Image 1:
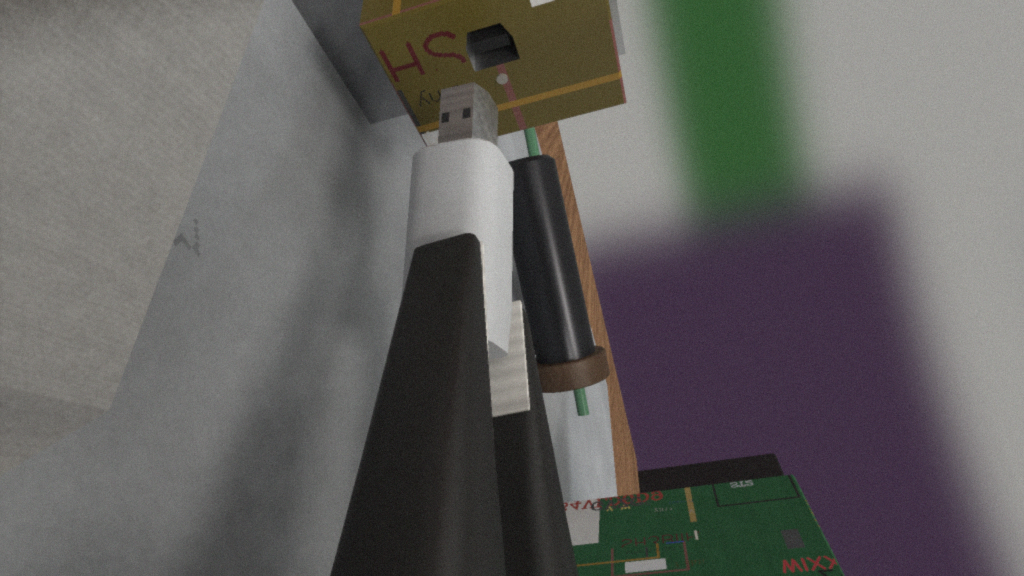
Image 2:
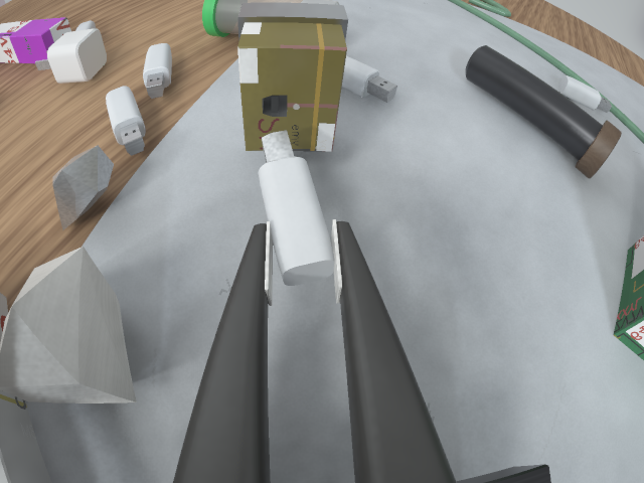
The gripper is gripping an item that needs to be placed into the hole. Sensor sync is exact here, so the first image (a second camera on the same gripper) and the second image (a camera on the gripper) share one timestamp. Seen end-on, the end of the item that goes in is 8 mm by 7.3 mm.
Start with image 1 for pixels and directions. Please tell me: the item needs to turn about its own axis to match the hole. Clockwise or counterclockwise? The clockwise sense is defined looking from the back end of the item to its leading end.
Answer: Clockwise
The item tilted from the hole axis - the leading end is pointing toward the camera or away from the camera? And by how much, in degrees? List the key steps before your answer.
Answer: If it were straight, the item would be seen about 39° from end-on
It's seen about 53° from end-on
Its back end leans 53 - 39 = 14° away from the camera, so its leading end points toward the camera
Final answer: 14° toward
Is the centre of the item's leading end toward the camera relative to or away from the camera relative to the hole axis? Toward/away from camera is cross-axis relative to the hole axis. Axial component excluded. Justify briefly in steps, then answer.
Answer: Image 1: leading end at [466, 98], hole at [490, 47]
Image 2: leading end at [274, 140], hole at [274, 106]
Let g be the gap along the axis, d the offset away from image 1's camera, and s the offset to the right in image 1
s ≈ -4.1 mm
In image 1 it looks 7.6 mm out along the axis: 0.57 g + 0.82 d + 0.03 s = 7.6
In image 2 it looks 0.5 mm across the axis (right is positive): 0.97 d + 0.26 s = 0.5
Solving: g = 11.2 mm, d = 1.6 mm
Final answer: Away
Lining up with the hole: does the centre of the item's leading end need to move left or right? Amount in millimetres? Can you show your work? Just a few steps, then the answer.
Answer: Leading end at [466, 98], hole at [490, 47]
Gap along the axis ≈ 11.2 mm
Pushed straight in, it lands at [466, 55]
Its miss has a component of 24.2 px left
Scale that way ≈ 5.89 px/mm
Offset = 24.2 / 5.89 = 4.1 mm
Final answer: 4.1 mm right
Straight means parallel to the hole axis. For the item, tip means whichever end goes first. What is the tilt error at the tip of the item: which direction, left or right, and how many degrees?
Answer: Right, 3°
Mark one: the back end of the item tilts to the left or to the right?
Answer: left
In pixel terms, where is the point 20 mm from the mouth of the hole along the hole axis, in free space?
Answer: [493, 127]
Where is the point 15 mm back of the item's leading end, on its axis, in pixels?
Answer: [463, 180]
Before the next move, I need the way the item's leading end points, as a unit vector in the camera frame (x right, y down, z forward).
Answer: [0.01, -0.94, 0.35]
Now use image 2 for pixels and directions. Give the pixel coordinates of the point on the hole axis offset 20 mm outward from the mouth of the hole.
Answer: [272, 150]
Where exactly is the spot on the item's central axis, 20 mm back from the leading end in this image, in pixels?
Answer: [289, 197]
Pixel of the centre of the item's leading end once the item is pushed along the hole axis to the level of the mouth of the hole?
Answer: [275, 117]
